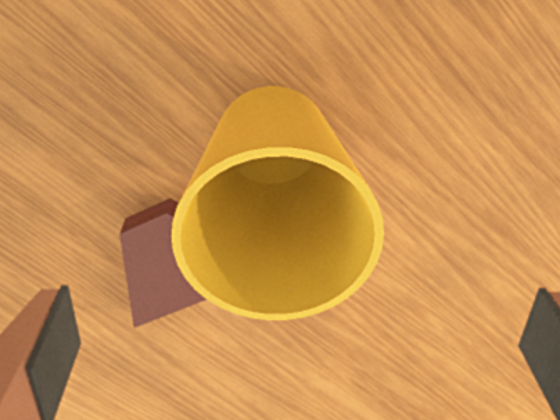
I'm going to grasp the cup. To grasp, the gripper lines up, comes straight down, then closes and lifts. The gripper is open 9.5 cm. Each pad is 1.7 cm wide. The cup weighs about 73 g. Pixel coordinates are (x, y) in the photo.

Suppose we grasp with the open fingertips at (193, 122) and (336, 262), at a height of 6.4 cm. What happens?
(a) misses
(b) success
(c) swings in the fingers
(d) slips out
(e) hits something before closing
b
